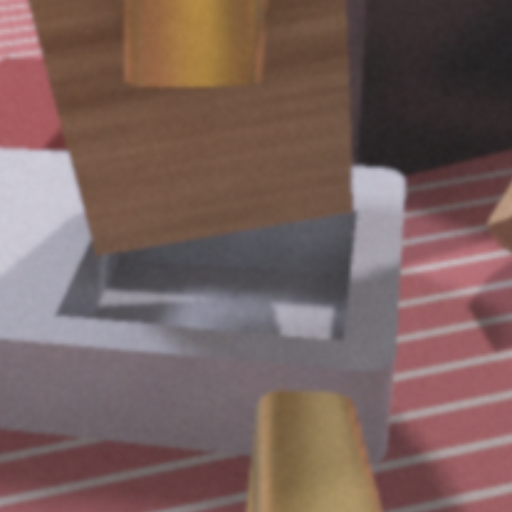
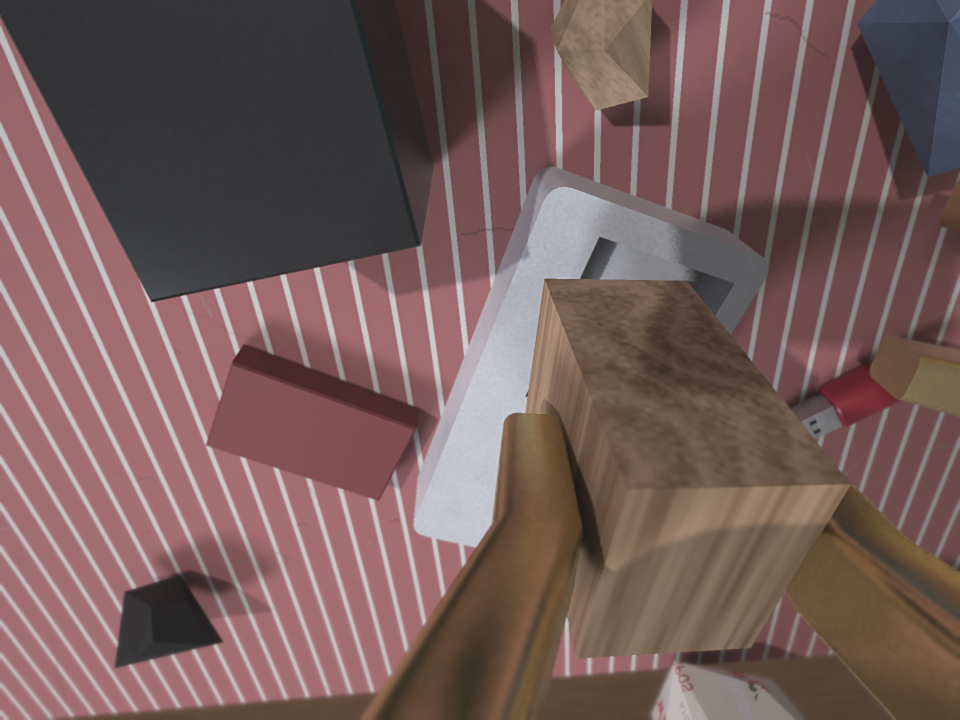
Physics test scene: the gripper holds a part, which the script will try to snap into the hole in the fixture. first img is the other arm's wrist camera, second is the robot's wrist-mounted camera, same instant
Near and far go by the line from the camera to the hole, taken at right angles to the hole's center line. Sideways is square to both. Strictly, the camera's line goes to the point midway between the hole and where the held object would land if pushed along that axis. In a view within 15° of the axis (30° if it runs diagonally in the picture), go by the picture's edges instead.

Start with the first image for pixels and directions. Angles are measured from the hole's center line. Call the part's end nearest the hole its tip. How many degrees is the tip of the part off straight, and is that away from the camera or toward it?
4°, away from the camera
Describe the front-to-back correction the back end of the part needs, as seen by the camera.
Leaning away from the camera
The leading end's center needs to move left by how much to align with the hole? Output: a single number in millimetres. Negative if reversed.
0
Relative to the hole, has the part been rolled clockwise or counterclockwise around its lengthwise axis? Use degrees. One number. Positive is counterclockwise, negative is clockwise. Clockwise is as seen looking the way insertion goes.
16
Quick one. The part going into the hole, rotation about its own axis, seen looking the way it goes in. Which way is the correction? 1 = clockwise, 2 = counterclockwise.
1
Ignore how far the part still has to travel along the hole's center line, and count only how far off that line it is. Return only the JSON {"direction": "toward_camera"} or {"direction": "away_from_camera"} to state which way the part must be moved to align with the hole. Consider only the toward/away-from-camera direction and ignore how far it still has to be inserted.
{"direction": "toward_camera"}
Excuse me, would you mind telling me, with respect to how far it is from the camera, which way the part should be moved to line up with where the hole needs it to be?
Nearer the camera
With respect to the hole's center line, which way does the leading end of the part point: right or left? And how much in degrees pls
5 deg right
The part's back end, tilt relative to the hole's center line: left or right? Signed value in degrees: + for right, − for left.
-5
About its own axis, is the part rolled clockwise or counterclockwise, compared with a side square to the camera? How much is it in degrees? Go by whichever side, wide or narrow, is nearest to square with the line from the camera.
1 deg counterclockwise
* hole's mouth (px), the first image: [214, 260]
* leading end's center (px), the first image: [213, 177]
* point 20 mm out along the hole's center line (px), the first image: [209, 144]
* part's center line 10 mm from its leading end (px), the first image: [204, 121]
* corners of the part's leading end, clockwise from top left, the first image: [91, 147], [316, 108], [353, 211], [95, 256]
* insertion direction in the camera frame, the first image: [0.06, 0.78, 0.62]
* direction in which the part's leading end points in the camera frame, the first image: [0.15, 0.73, 0.67]
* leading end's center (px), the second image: [598, 358]
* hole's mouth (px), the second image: [624, 342]
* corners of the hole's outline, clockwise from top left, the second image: [599, 236], [734, 283], [646, 430], [525, 396]
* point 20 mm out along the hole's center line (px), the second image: [650, 391]
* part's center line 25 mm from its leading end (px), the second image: [635, 441]
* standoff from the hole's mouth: 10 mm
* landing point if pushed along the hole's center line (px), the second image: [589, 337]
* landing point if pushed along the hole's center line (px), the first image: [215, 229]
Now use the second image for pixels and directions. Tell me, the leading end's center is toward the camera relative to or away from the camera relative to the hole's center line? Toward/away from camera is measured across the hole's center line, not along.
toward
